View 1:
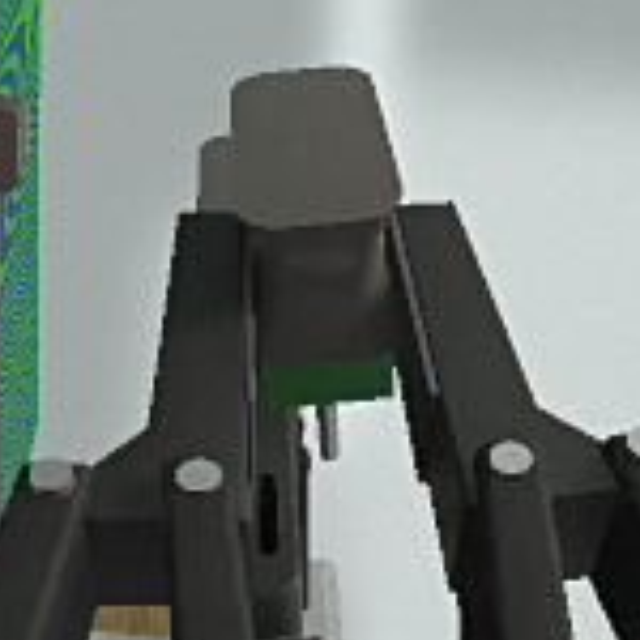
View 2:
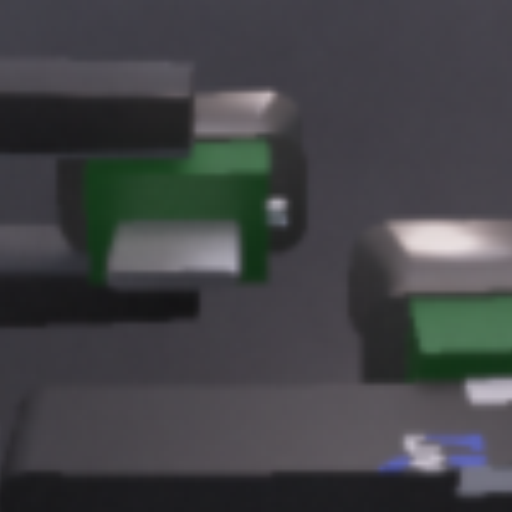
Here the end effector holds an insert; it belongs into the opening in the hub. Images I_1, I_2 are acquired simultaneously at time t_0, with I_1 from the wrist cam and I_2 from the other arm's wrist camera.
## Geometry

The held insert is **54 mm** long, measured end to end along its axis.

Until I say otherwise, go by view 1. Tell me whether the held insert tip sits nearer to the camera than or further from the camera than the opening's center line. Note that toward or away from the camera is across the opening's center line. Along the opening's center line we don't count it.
Further
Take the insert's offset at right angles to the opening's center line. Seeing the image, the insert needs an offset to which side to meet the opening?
The left
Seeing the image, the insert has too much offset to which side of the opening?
The right
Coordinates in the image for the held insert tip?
(326, 421)
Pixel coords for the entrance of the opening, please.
(267, 512)
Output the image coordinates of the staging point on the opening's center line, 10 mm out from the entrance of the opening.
(266, 475)
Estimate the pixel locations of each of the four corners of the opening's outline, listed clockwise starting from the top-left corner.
(256, 473), (275, 473), (279, 554), (259, 555)
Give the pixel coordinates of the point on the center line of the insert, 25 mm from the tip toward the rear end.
(320, 305)
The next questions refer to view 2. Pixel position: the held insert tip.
(172, 279)
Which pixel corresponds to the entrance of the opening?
(152, 417)
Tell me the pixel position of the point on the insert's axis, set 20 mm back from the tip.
(178, 224)
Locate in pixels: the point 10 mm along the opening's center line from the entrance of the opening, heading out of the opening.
(156, 377)
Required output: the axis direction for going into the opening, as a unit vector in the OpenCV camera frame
[-0.03, 0.34, -0.94]
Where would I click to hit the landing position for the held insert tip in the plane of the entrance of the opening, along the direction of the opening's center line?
(164, 352)
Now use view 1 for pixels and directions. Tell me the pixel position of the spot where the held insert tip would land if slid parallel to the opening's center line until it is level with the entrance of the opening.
(325, 501)
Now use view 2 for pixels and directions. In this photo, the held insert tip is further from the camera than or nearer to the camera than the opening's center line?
Nearer
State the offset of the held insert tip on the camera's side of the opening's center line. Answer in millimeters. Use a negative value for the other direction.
10
